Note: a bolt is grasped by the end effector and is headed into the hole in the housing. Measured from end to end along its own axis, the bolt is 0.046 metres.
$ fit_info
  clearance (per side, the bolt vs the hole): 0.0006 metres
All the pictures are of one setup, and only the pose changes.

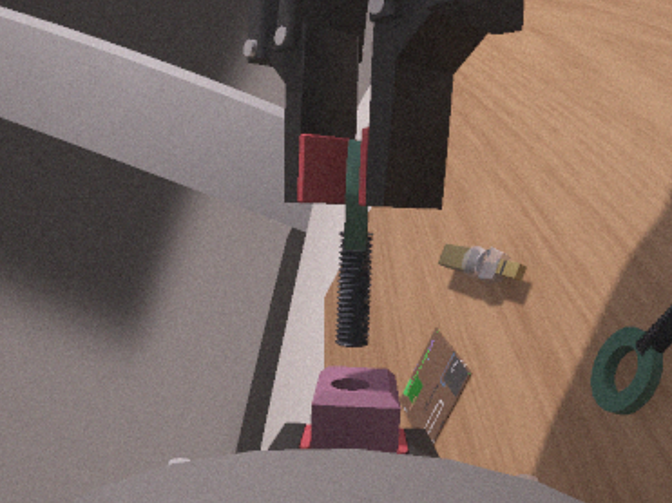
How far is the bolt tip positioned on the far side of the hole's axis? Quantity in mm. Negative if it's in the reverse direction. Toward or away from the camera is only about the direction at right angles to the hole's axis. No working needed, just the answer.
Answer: 0
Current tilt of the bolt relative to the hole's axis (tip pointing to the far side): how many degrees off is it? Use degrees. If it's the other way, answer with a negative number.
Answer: 0

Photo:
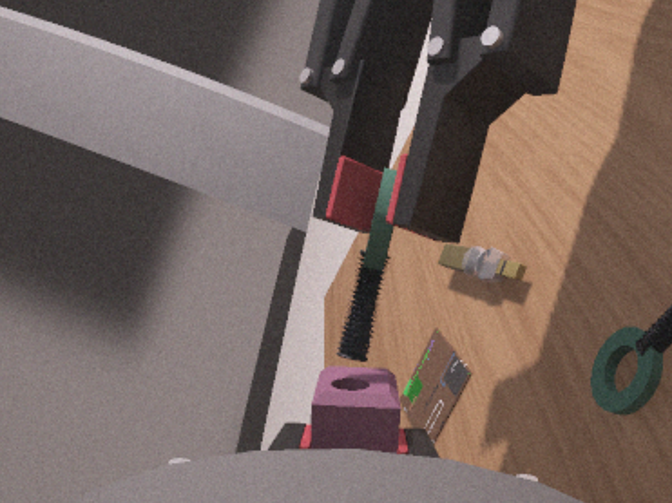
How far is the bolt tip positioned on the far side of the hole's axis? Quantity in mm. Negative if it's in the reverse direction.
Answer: 4
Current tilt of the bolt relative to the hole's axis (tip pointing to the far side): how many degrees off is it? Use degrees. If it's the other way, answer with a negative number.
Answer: -9

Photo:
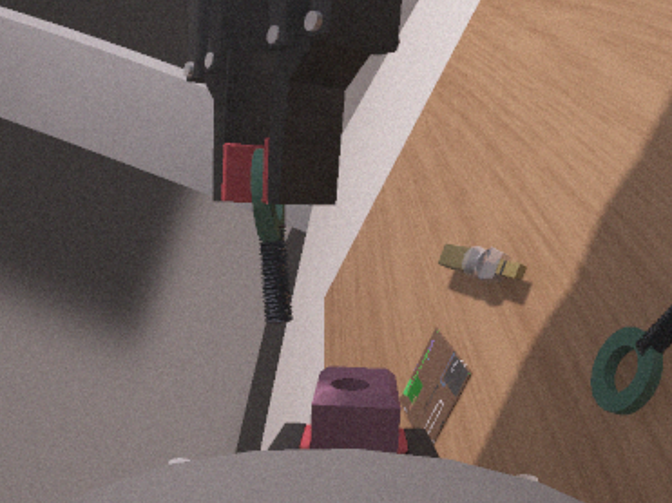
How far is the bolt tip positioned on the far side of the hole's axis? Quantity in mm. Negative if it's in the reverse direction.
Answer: 24
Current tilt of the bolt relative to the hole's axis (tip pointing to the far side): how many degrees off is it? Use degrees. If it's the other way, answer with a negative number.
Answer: 0

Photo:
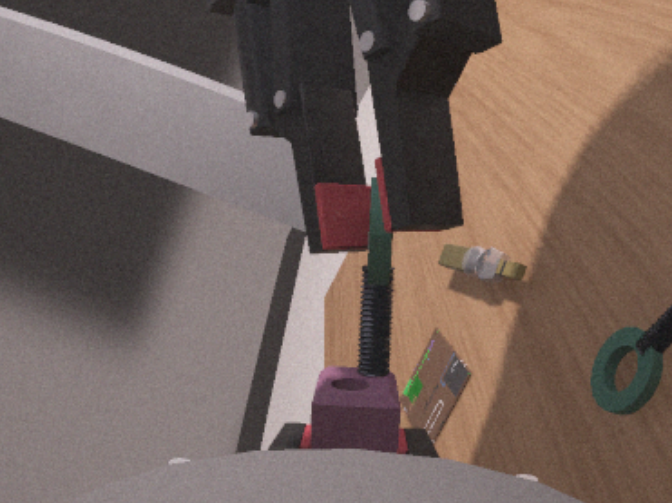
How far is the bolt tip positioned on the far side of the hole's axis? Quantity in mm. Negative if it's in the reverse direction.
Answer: 4
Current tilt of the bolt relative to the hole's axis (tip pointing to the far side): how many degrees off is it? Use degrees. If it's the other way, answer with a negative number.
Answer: 0

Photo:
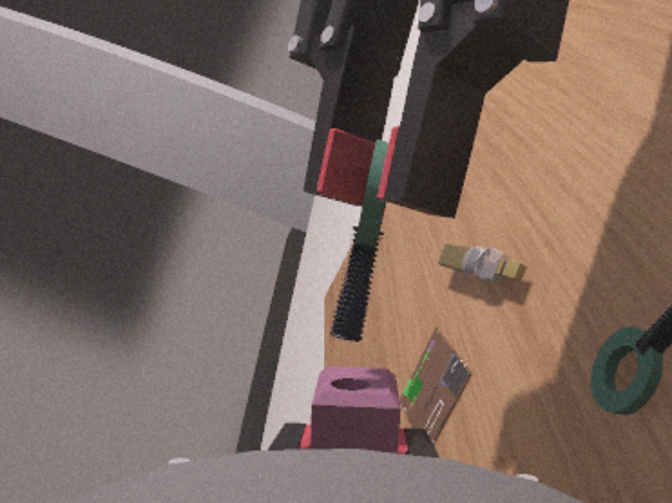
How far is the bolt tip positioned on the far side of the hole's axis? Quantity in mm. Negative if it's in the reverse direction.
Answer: 1
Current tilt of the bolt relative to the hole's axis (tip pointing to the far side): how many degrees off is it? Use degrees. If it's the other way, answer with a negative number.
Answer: -5

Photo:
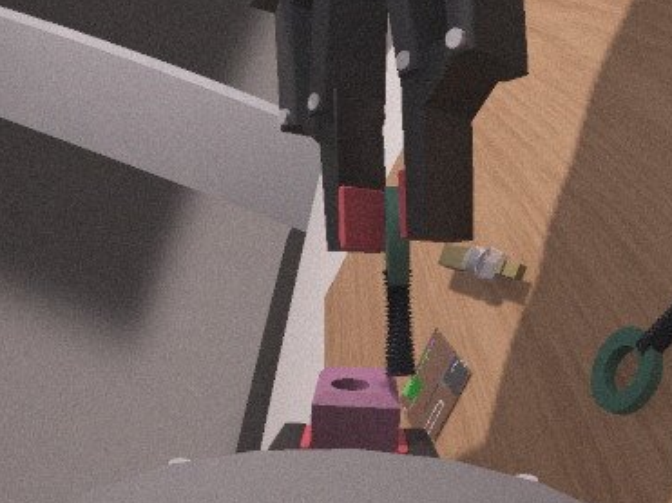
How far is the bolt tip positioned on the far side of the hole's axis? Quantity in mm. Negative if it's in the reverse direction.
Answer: 7
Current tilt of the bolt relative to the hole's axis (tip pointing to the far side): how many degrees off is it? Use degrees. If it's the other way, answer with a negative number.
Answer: -10

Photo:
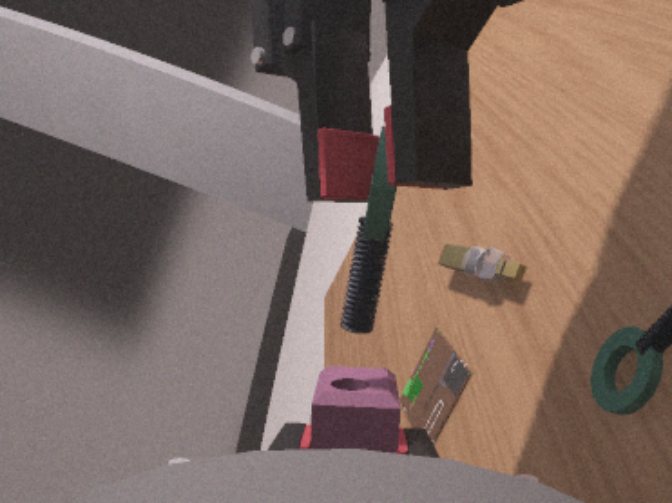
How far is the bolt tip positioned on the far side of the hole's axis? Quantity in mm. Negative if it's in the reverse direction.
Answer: 2
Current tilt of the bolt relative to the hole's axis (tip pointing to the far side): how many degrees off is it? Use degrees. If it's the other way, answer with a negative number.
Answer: 9
